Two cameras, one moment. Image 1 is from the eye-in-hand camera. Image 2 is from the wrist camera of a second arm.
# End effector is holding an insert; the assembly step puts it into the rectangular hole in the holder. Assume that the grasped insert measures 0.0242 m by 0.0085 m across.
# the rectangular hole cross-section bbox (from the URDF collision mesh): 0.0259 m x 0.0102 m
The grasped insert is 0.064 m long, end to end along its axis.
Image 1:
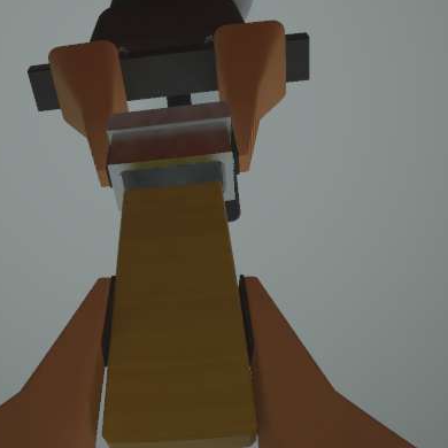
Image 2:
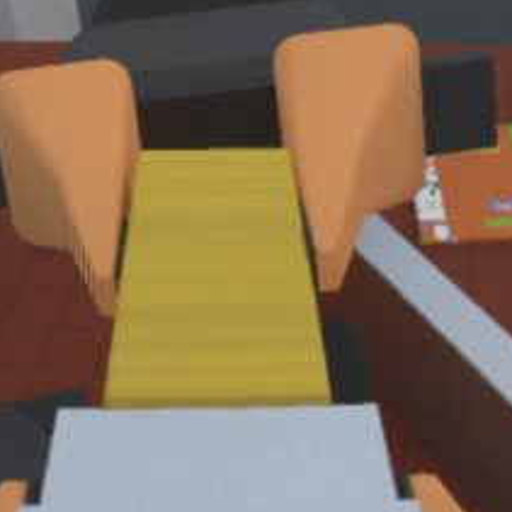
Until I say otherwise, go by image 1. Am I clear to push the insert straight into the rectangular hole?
Yes. It's lined up and straight, so slide it straight in.
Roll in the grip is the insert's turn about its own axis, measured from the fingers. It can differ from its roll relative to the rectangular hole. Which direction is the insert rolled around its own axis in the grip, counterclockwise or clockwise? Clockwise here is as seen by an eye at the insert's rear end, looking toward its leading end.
Counterclockwise
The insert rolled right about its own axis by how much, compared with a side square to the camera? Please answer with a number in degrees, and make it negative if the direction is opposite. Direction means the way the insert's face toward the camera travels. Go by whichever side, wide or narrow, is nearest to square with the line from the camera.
-5.0
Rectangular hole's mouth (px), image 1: (173,183)
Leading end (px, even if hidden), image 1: (173,195)
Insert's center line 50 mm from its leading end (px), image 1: (179,373)
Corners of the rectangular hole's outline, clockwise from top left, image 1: (120,172), (221,161), (224,192), (127,203)
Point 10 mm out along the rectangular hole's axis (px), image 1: (173,208)
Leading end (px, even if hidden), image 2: (217,435)
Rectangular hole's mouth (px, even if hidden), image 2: (218,466)
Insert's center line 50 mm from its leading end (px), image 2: (215,212)
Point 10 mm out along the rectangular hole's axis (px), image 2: (217,406)
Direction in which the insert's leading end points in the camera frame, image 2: [-0.01, 0.39, -0.92]
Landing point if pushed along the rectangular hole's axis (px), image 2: (218,465)
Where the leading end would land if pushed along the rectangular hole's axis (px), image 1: (173,184)
